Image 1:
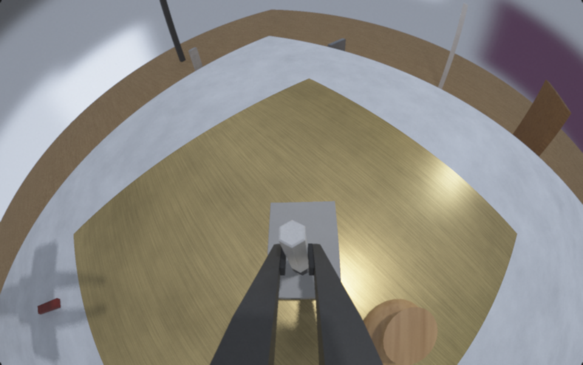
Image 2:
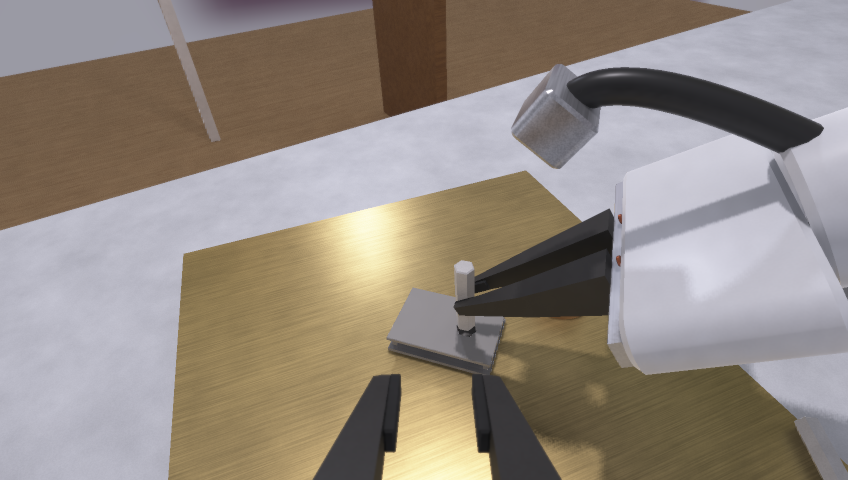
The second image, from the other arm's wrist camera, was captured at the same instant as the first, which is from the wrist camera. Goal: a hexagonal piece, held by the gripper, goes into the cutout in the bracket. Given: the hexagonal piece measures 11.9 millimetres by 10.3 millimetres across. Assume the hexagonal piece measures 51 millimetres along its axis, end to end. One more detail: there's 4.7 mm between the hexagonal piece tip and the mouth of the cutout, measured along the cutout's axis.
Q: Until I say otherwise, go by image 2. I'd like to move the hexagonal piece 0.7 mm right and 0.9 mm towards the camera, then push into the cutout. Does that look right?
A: Not yet. That move goes the wrong way. Swing the hexagonal piece's upper end 2° away from the camera, pivoting on its lower end. Move the hexagonal piece 0.7 mm right and 0.9 mm away from the camera. Then slide it straight in.
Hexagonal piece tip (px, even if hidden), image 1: [300, 263]
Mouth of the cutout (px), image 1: [302, 265]
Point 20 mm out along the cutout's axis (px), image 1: [301, 258]
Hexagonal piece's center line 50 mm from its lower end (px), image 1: [292, 233]
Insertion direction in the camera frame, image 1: [0.06, 0.56, 0.83]
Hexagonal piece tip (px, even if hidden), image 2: [465, 324]
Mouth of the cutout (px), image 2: [466, 328]
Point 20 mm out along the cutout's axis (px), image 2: [467, 306]
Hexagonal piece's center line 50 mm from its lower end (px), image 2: [464, 267]
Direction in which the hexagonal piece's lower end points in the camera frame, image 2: [0.08, 0.75, 0.66]
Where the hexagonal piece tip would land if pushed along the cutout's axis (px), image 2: [465, 329]
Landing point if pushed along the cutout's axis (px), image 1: [300, 264]
